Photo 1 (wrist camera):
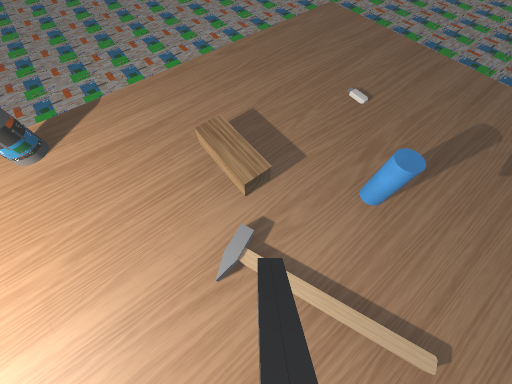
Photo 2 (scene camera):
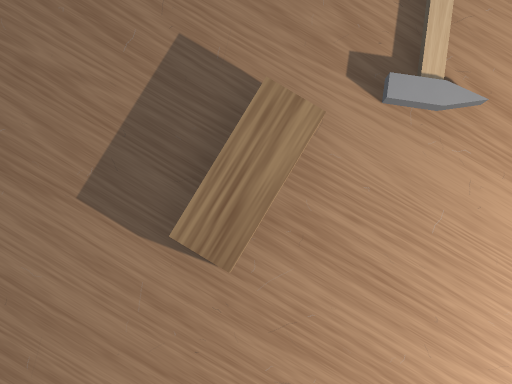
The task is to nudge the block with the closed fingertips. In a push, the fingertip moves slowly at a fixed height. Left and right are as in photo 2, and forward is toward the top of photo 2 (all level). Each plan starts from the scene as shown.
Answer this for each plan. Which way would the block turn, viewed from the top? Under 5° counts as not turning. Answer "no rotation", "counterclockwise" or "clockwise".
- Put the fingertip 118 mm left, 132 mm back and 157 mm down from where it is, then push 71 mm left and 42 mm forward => counterclockwise
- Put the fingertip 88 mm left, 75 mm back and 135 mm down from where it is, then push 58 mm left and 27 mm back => counterclockwise
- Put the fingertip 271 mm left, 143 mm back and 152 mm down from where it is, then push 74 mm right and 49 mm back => counterclockwise
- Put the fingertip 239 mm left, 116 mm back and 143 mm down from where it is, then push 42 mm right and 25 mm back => counterclockwise
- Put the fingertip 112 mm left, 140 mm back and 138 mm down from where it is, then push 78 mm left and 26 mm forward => counterclockwise
